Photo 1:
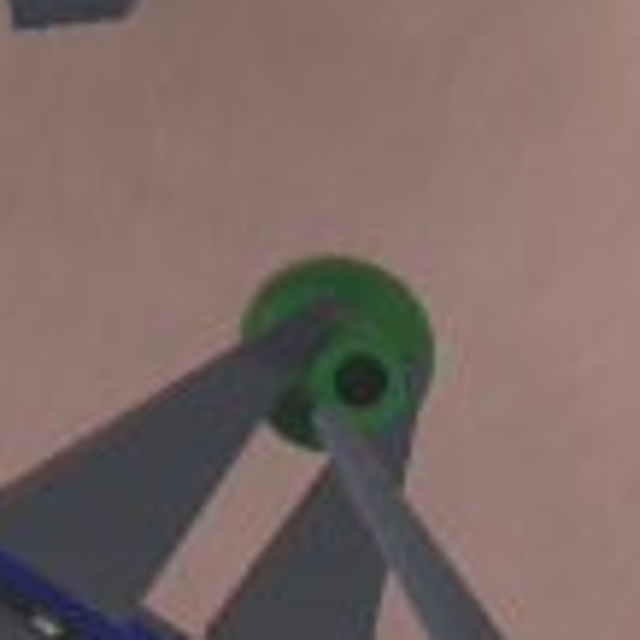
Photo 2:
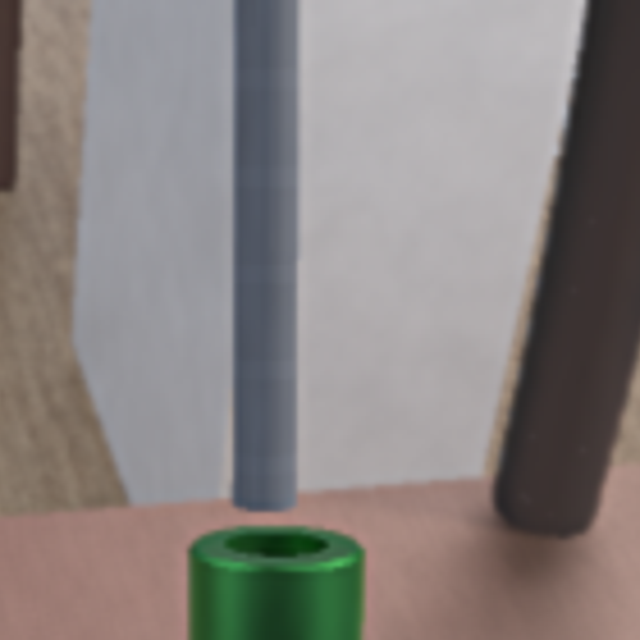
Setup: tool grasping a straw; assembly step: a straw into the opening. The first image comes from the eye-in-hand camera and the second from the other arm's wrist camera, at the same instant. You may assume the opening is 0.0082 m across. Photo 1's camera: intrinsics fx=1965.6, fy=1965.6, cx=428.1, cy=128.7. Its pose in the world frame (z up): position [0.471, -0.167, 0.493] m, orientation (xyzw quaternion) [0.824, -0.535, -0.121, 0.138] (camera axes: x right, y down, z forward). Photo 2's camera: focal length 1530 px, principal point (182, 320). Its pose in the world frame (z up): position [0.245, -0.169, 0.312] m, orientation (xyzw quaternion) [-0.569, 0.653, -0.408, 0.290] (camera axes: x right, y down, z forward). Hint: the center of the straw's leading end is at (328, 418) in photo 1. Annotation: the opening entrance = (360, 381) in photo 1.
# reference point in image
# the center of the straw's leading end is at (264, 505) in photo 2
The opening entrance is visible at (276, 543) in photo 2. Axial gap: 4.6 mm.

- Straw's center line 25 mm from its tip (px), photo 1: (342, 440)
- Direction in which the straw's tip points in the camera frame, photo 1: [-0.12, 0.03, 0.99]
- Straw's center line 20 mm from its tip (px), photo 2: (265, 231)
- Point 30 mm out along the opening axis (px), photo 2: (279, 157)
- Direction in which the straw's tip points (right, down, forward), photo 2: [0.00, 1.00, 0.10]
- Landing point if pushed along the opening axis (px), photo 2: (263, 566)
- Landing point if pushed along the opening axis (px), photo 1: (326, 415)
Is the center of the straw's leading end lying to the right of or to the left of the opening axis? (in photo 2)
Left
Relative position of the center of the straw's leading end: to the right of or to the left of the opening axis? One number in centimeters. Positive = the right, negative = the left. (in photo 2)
-0.1
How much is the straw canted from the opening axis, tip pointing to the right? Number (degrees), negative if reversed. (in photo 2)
0
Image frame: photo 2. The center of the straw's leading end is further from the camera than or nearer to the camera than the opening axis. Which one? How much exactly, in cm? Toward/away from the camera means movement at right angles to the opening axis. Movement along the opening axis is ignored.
0.7 cm nearer
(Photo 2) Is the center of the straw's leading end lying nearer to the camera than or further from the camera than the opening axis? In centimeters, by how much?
0.7 cm nearer
